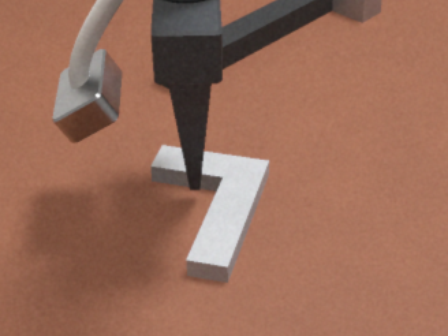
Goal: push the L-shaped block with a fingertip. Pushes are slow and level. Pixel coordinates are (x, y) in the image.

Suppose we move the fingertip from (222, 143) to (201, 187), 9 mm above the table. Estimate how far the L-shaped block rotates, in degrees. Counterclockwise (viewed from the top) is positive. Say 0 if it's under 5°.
14
